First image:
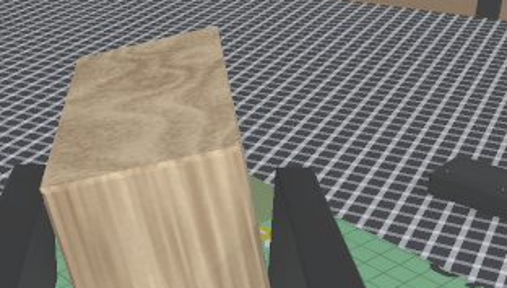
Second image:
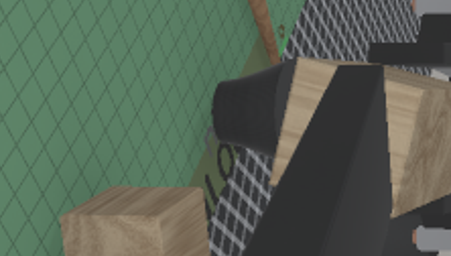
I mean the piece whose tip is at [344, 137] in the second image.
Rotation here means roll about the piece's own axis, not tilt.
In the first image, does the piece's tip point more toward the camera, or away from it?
Away

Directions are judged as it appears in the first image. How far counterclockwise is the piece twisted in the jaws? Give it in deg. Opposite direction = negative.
14
